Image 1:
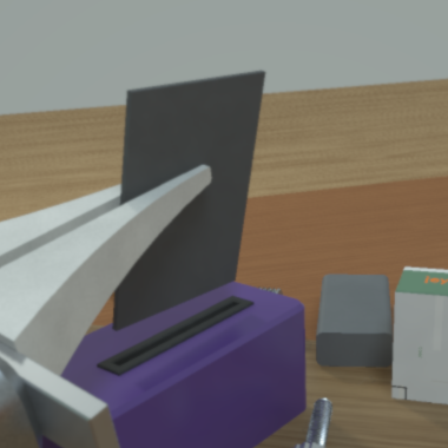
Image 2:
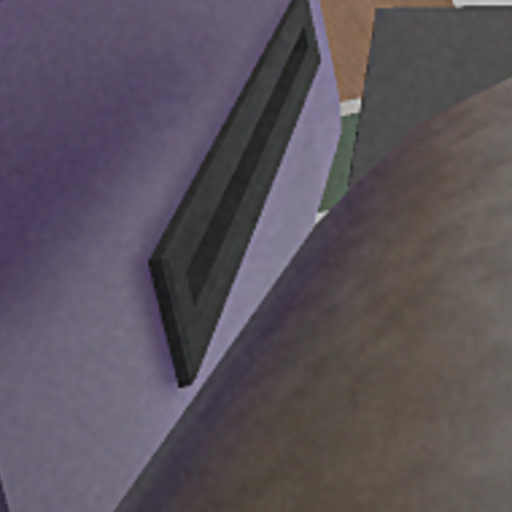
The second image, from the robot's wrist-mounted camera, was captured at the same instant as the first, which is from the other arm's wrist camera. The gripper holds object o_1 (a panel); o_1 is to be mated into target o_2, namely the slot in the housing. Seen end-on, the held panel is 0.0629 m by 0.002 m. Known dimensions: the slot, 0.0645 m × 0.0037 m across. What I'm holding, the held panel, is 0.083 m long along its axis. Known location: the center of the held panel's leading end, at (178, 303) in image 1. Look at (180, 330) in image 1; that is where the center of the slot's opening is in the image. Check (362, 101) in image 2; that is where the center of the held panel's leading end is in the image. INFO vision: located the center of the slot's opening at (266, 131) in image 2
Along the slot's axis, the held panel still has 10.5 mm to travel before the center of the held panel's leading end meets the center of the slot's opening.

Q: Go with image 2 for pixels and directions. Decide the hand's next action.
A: Swing the panel's tail end 10° toward the top of the picture and 7° toward the viewer, pivoting on its leading end. Move the panel 1.2 mm toward the bottom of the picture. Then push it straight in.
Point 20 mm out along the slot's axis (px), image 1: (176, 280)
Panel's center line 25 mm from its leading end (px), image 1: (184, 242)
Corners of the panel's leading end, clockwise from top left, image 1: (113, 328), (230, 279), (234, 281), (117, 331)
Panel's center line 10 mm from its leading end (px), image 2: (451, 97)
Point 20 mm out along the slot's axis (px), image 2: (446, 93)
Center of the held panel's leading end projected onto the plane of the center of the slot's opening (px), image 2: (266, 121)
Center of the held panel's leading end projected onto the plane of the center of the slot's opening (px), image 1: (180, 328)

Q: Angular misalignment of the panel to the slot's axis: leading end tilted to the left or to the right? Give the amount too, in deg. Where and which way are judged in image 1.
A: 10° left

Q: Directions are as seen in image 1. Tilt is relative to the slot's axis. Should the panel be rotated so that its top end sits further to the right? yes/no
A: no
